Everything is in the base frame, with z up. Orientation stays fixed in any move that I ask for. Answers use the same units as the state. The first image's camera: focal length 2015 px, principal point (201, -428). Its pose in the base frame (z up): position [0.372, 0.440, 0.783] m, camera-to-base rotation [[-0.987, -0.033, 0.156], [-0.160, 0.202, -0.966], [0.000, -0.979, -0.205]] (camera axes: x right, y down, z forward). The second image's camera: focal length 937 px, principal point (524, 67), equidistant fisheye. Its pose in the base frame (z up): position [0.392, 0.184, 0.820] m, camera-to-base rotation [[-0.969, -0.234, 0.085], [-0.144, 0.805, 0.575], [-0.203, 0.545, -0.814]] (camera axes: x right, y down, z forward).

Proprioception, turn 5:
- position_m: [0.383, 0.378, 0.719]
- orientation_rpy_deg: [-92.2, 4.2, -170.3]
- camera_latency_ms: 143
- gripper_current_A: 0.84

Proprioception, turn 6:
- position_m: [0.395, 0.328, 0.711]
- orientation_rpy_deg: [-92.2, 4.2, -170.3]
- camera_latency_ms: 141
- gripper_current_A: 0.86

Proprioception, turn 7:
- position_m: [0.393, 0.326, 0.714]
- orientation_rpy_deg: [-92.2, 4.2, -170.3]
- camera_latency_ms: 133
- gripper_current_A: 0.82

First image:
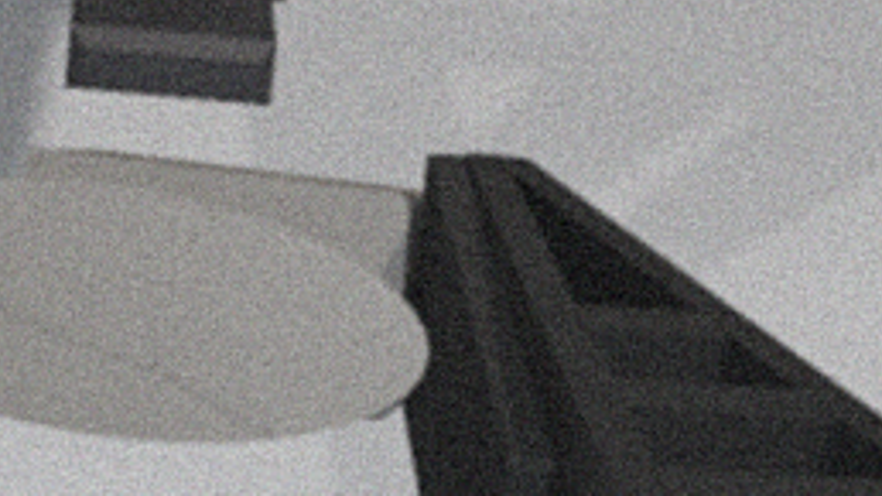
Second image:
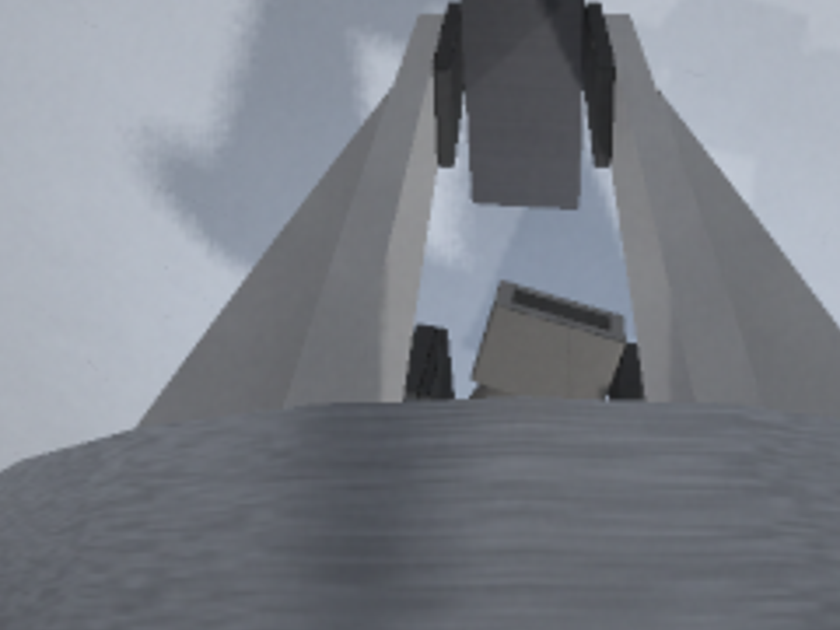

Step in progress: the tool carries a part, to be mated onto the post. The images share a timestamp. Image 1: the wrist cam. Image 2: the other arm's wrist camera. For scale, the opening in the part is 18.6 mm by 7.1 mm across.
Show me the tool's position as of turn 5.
[0.383, 0.378, 0.719]

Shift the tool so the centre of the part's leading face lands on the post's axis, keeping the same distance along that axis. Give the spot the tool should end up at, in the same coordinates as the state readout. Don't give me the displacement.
[0.399, 0.327, 0.717]

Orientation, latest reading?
[-92.2, 4.2, -170.3]
